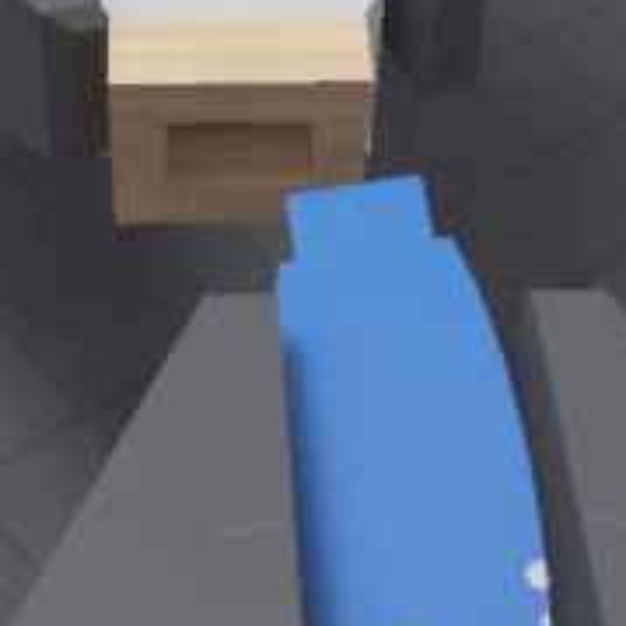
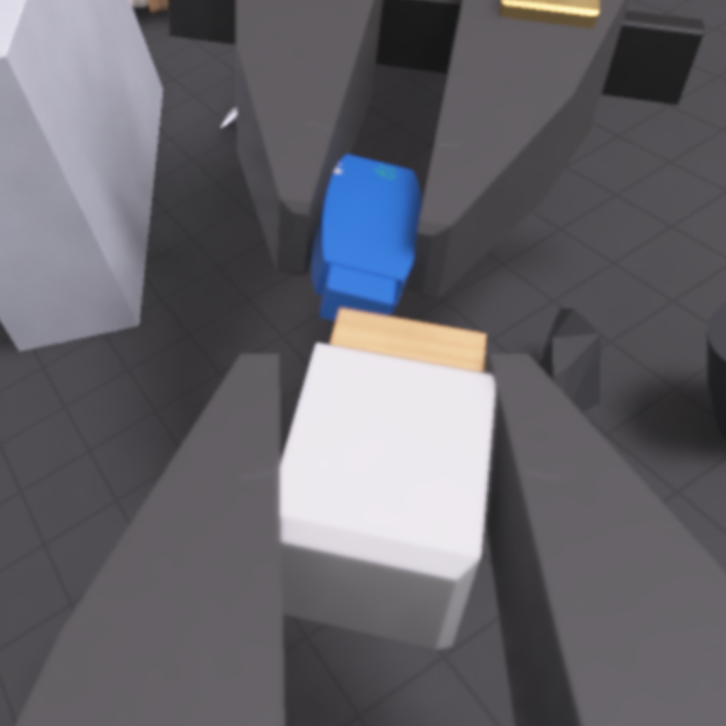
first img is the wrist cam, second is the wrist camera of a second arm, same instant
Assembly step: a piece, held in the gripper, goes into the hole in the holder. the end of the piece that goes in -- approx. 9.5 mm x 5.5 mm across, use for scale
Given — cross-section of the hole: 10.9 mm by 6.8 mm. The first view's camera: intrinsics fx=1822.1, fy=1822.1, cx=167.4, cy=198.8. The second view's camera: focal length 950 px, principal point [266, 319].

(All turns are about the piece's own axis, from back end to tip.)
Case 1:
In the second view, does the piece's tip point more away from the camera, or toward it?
toward
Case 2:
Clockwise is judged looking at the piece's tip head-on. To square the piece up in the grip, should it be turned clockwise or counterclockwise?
counterclockwise
